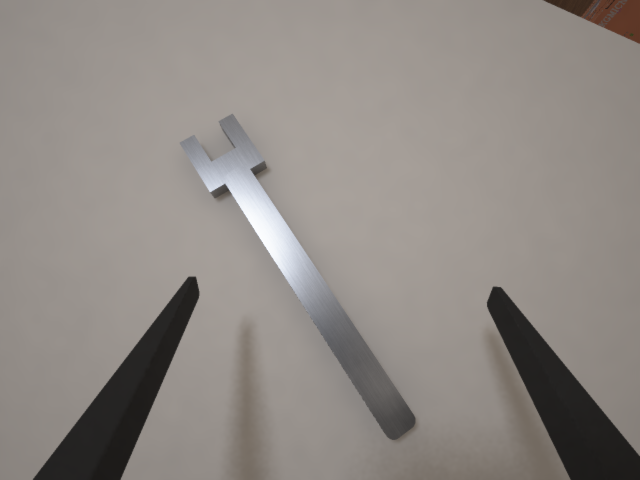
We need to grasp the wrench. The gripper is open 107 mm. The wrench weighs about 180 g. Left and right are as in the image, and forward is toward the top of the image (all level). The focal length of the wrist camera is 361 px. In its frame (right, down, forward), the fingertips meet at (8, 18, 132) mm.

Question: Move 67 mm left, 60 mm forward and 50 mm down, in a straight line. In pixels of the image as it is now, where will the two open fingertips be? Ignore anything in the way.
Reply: (116, 189) and (311, 195)

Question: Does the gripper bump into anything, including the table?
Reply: Yes.
